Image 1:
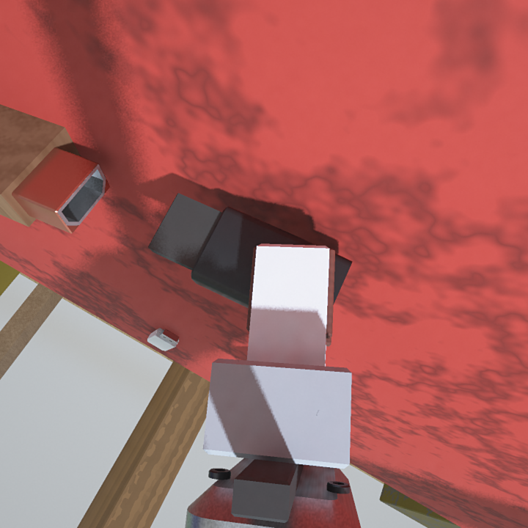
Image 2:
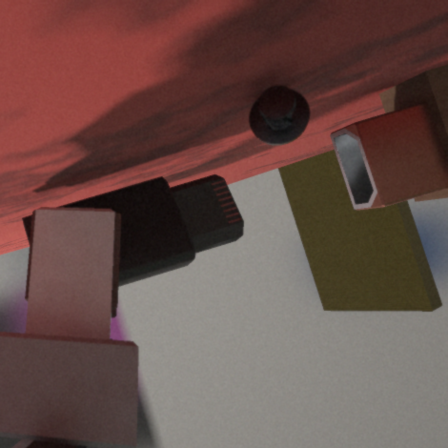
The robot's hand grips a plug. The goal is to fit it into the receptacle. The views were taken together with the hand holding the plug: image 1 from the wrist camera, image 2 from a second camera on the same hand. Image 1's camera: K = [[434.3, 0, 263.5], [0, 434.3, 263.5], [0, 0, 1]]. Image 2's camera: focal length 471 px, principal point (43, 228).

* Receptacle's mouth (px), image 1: (85, 198)
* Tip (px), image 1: (166, 224)
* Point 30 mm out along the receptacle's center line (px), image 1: (164, 229)
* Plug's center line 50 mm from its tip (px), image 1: (320, 294)
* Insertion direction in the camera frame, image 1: [-0.91, -0.36, 0.23]
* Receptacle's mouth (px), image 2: (354, 168)
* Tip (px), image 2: (228, 205)
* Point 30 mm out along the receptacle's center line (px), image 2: (240, 201)
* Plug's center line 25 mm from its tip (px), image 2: (140, 231)
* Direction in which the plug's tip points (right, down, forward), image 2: [0.96, -0.28, 0.06]
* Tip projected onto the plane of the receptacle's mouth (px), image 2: (345, 170)
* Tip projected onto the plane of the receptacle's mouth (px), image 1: (80, 190)
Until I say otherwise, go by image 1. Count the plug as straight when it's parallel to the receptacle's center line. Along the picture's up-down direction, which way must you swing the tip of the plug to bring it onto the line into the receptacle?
Downward
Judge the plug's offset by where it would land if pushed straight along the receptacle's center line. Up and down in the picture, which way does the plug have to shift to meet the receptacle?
Down
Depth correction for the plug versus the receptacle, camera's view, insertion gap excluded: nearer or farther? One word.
farther
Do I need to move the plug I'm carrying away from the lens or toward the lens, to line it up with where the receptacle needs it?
I need to move it away from the lens.
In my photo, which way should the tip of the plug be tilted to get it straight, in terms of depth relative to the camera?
Away from the camera
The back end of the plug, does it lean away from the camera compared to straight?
Yes
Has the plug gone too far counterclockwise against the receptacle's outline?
Yes
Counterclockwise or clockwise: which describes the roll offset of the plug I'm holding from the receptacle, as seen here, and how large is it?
Counterclockwise, 15°.
